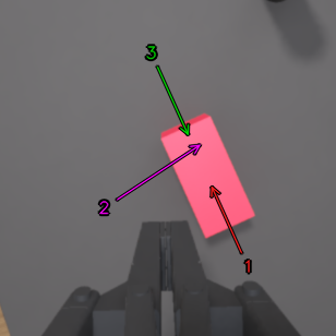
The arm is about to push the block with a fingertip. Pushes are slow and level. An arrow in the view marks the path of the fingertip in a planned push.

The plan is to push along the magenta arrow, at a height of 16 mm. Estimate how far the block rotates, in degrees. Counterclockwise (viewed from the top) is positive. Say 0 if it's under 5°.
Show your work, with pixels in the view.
The push goes from (117, 199) to (199, 145).
In the view, it goes mostly right.
The center of mass is at (205, 171).
The push's line passes above the center of mass.
Pushing right, above the center of mass, turns it clockwise.
Answer: -42
